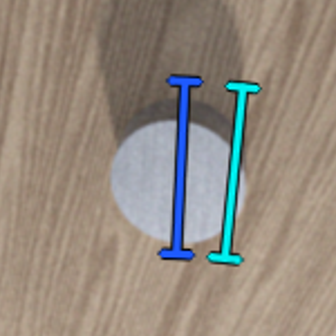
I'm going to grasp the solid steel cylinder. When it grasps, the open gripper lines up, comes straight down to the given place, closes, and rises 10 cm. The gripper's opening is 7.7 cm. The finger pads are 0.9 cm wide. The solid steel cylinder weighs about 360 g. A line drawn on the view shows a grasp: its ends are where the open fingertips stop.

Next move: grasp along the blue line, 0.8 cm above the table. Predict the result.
It's held firmly, and lifts cleanly.
